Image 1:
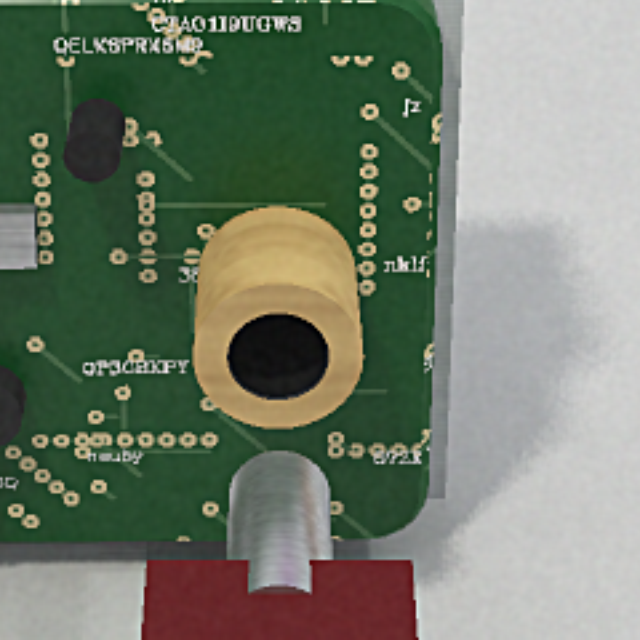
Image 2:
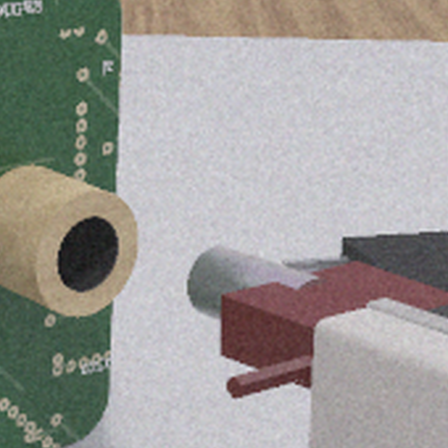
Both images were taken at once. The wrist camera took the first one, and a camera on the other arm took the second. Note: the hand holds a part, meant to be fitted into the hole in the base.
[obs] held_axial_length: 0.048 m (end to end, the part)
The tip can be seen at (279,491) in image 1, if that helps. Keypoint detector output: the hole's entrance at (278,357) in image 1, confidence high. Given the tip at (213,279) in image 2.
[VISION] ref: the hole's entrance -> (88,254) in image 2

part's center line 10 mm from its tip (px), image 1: (279,591)
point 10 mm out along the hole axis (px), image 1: (279,437)
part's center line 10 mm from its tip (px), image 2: (284,305)
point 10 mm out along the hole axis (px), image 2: (149,280)
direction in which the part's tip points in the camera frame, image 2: [-0.56, -0.29, 0.78]
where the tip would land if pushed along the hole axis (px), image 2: (88,228)
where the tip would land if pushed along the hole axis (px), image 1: (276,326)
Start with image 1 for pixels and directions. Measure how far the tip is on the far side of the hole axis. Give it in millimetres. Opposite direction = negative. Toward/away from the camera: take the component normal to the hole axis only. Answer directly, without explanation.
-3
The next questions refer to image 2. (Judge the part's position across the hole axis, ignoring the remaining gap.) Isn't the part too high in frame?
Yes
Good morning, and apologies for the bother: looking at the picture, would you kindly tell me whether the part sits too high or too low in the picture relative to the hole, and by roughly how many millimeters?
Too high, by 2 mm
